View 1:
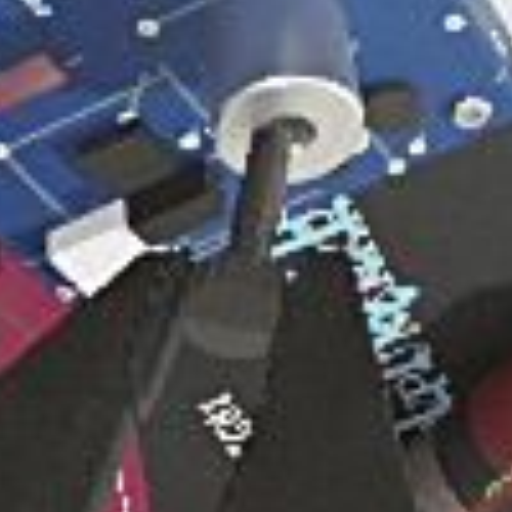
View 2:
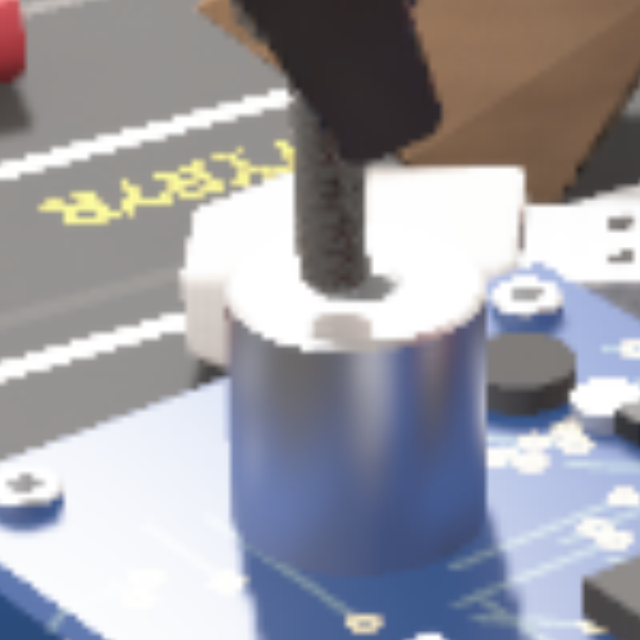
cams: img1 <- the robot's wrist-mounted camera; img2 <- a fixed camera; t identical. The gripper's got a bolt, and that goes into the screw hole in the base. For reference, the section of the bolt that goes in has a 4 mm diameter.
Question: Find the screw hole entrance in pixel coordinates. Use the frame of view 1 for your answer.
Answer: (289, 134)

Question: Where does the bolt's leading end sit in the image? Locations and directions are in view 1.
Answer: (272, 138)

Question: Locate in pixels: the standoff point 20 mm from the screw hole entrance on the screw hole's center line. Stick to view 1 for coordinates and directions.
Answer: (316, 301)

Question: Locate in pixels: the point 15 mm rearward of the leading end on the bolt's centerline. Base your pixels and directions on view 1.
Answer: (247, 258)

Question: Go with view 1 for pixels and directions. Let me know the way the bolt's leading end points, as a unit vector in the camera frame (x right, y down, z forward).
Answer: [0.00, -0.67, 0.74]

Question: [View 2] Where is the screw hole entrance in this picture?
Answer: (355, 281)

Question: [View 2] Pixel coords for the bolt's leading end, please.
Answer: (333, 270)

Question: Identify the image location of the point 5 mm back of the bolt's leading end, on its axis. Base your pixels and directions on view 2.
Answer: (331, 200)

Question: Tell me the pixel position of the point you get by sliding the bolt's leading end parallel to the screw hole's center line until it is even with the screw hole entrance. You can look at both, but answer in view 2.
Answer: (333, 298)

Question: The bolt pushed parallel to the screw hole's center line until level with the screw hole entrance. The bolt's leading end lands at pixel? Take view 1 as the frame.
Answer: (270, 124)

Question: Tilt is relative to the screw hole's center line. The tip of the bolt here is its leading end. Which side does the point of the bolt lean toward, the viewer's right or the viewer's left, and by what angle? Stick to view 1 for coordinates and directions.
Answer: The viewer's right, 14°

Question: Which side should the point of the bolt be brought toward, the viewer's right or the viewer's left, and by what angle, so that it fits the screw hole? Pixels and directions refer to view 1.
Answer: The viewer's left, 14°

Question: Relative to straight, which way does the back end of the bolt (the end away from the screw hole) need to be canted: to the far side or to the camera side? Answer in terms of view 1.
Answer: Far side

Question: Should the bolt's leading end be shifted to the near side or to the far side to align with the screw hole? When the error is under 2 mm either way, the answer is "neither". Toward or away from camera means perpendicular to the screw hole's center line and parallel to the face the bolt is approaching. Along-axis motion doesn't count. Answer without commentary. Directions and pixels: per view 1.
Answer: neither
